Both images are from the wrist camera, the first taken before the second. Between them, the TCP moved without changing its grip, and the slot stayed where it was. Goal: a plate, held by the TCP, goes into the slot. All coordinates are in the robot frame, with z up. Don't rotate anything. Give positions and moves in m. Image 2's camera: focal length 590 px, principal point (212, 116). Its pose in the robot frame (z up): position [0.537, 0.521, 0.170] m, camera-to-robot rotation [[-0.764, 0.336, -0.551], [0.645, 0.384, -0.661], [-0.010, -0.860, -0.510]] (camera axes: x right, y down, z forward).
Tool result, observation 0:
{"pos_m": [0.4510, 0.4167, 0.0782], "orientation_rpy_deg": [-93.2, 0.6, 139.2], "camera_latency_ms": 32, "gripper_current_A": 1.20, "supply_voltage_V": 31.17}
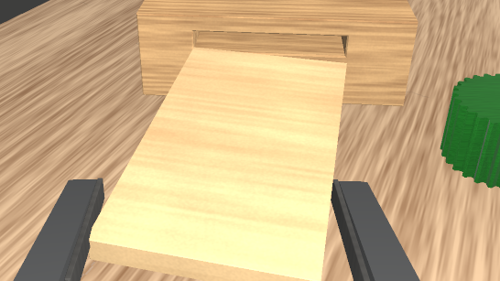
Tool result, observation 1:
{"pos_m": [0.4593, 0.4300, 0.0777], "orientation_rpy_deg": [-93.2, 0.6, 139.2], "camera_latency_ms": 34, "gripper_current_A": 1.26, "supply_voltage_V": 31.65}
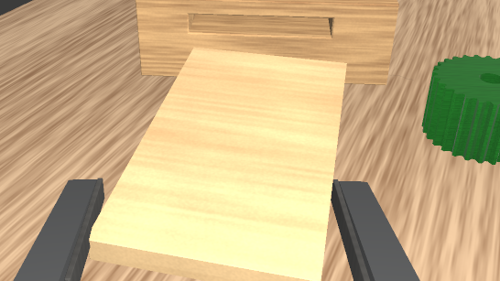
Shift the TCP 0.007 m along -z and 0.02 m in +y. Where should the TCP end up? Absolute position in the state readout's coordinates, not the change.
[0.4593, 0.4500, 0.0707]
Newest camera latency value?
34 ms
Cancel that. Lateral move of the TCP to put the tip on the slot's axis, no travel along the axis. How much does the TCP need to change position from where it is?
[0.0028, -0.0029, 0.0054]
